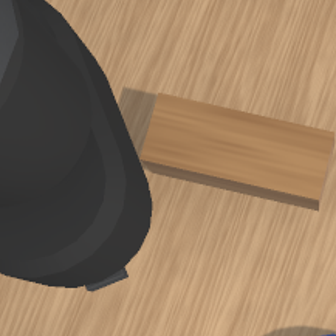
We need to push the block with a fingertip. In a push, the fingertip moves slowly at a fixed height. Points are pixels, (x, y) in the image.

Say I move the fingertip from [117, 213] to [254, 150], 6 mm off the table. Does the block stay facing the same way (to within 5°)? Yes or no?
No
